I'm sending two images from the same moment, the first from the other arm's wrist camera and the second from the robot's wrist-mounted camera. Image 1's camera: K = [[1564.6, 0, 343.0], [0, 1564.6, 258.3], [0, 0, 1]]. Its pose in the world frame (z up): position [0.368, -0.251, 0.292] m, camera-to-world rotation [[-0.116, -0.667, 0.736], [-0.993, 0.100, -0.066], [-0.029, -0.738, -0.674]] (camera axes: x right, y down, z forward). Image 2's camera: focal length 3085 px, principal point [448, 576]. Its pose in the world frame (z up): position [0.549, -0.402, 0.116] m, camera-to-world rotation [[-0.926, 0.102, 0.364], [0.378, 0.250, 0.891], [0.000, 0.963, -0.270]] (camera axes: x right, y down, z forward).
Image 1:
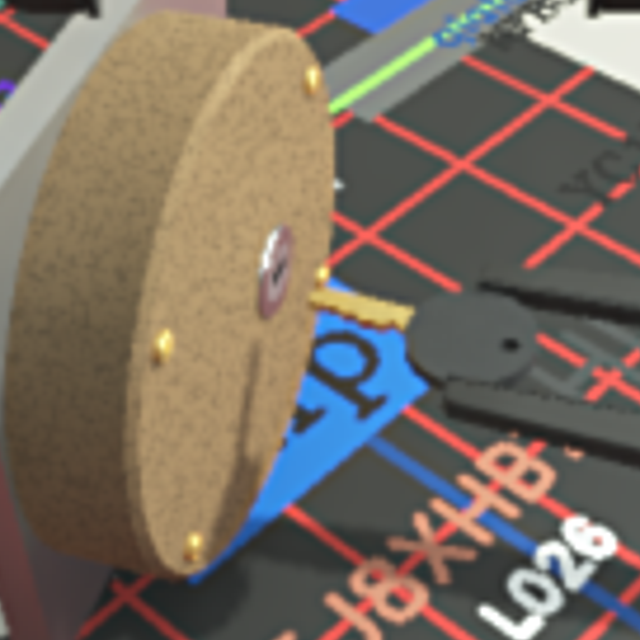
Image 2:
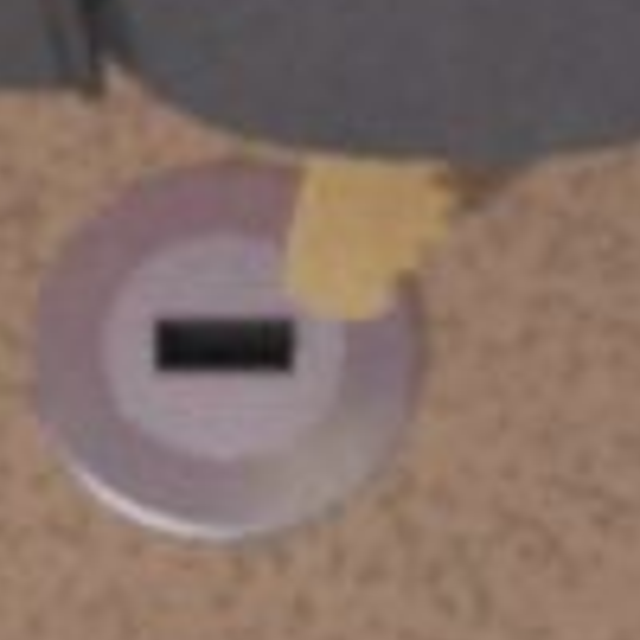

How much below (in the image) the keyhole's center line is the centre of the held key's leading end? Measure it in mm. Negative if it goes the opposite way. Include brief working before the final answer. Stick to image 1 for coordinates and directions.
Tip at [309, 299], keyhole at [278, 272]
Gap along the axis ≈ 9.6 mm
Pushed straight in, it lands at [267, 290]
Its miss has a component of 20.0 px toward the bottom of the picture
Scale that way ≈ 4.59 px/mm
Offset = 20.0 / 4.59 = 4.4 mm
=> 4.4

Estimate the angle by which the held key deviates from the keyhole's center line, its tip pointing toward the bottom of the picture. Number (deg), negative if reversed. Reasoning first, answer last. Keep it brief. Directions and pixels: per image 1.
Tip at [309, 299]
50 mm back along its center line: [531, 357]
If it were straight, that would be at [538, 345]
The difference has a component of 12.4 px toward the bottom of the picture
At about 4.86 px/mm, that's 12.4 / 4.86 = 2.6 mm
Its back end leans asin(2.6 / 50) = 3° that way, so its tip points toward the top of the picture
=> -3

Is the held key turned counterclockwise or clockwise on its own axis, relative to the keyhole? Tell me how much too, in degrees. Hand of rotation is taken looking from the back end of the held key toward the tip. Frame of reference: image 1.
0°

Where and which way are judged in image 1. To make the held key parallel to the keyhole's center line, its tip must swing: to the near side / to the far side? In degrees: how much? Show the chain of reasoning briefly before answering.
If it were straight, the held key would be seen about 75° from end-on
It's seen about 70° from end-on
Its back end leans 75 - 70 = 5° to the near side, so its tip points to the far side
=> Near side, 5°

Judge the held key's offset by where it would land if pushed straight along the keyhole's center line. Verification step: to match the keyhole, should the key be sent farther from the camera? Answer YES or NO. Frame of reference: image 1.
YES

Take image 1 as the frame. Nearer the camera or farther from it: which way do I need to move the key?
Farther from it.
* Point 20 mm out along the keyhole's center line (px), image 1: [364, 289]
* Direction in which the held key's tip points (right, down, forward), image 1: [-0.92, -0.23, 0.33]
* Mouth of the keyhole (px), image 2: [224, 345]
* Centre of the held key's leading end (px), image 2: [349, 294]
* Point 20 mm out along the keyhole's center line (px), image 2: [212, 204]
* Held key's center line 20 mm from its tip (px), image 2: [396, 149]
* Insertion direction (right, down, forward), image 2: [-0.04, 0.27, 0.96]
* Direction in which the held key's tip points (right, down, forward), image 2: [-0.14, 0.24, 0.96]
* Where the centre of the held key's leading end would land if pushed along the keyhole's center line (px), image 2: [347, 357]
